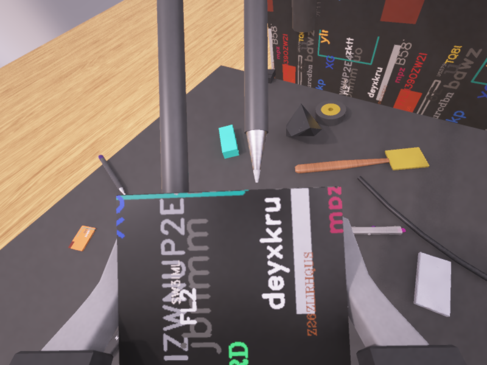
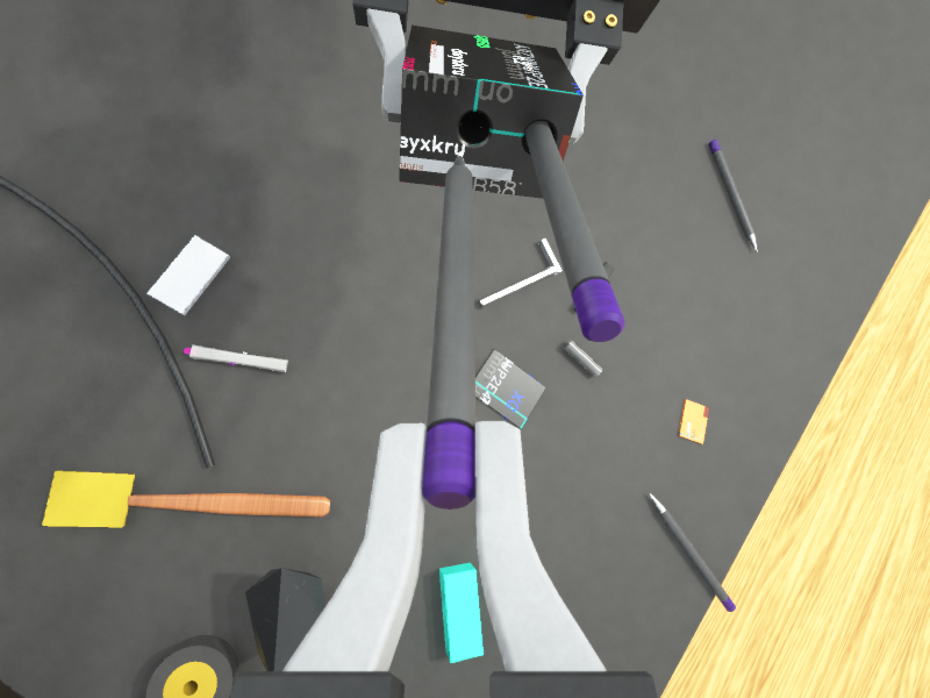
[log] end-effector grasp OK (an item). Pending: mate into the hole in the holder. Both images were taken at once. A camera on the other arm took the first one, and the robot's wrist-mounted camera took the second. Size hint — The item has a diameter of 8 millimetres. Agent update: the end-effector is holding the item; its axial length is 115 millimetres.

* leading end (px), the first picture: (256, 182)
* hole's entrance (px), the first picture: (245, 190)
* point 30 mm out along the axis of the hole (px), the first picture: (241, 92)
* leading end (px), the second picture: (459, 153)
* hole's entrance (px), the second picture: (474, 129)
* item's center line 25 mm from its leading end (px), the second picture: (458, 192)
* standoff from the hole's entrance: 2 mm
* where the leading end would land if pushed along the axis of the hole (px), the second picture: (459, 150)
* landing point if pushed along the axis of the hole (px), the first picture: (257, 189)
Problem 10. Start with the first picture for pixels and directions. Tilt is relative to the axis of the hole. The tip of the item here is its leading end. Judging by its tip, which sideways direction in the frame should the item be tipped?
Right
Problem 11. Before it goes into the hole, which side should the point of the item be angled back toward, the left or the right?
It should be angled back toward the right.
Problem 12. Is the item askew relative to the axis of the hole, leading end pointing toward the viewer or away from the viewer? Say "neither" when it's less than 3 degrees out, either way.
neither
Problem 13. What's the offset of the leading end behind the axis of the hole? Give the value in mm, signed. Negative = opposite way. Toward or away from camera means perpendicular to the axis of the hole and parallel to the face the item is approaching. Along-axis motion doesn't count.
7
